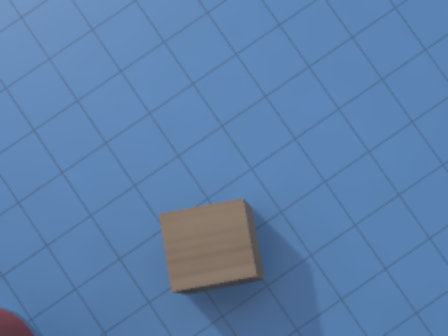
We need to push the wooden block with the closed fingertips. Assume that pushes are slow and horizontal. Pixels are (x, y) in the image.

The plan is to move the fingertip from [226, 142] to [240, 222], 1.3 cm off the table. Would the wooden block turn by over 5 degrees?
Yes.
